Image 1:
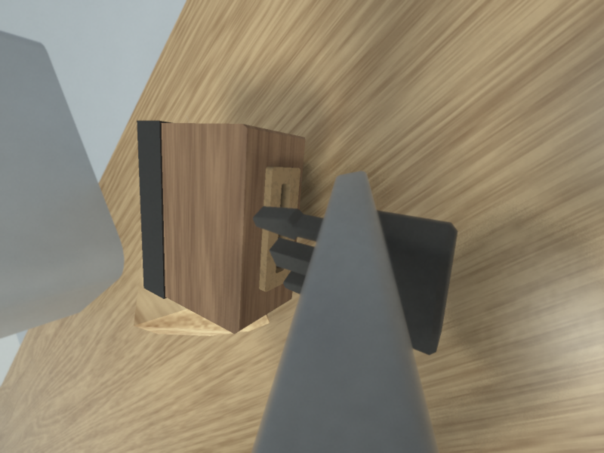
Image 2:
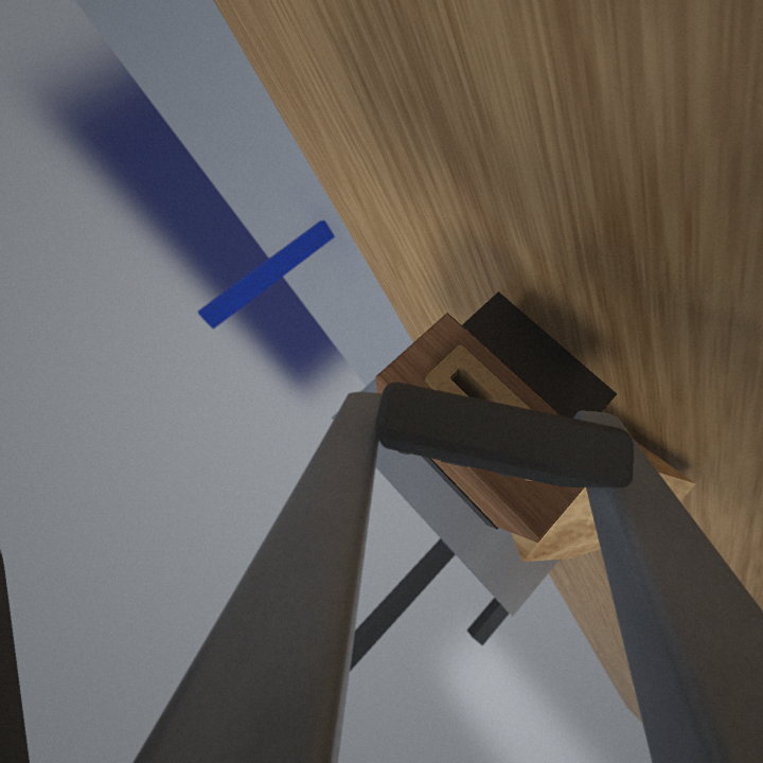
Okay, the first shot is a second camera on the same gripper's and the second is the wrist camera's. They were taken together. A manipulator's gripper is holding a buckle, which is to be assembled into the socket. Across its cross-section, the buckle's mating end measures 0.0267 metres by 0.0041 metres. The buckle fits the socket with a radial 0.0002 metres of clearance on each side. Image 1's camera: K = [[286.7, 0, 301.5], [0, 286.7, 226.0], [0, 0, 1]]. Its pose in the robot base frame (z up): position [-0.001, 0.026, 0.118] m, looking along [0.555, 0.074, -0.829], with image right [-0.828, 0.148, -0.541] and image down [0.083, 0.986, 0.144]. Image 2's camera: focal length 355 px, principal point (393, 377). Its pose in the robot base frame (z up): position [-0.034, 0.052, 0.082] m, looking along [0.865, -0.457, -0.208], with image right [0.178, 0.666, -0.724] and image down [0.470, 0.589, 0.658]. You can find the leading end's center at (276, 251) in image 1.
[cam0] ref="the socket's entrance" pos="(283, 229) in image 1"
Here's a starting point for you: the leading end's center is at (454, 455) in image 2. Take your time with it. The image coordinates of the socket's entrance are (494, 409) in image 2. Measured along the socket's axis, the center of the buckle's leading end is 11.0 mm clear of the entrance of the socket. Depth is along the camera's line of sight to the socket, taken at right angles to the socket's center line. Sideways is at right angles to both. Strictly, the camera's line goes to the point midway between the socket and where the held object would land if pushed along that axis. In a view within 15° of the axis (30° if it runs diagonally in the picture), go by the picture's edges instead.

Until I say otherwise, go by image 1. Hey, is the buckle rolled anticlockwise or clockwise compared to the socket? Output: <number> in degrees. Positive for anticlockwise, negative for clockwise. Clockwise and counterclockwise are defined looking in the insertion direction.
34
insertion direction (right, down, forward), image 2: [-0.01, 0.29, 0.96]
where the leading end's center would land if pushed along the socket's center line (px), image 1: (240, 240)
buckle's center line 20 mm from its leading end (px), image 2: (476, 445)
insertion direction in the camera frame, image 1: [-0.84, -0.19, 0.51]
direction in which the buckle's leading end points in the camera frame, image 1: [-0.83, -0.19, 0.52]
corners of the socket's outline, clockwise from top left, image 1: (281, 183), (290, 183), (284, 269), (275, 273)
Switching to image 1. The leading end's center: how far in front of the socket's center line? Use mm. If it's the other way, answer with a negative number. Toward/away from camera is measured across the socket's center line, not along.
16
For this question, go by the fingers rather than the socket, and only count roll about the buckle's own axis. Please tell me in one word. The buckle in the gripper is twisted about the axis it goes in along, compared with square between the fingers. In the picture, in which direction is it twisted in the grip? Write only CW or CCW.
CW
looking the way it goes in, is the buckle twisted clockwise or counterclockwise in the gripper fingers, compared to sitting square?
clockwise
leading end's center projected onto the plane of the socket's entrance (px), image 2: (446, 458)
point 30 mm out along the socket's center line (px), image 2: (543, 374)
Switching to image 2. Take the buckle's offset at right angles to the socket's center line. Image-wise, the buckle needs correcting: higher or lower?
Higher
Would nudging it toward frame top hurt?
No
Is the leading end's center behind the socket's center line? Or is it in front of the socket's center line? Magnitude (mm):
17 mm in front
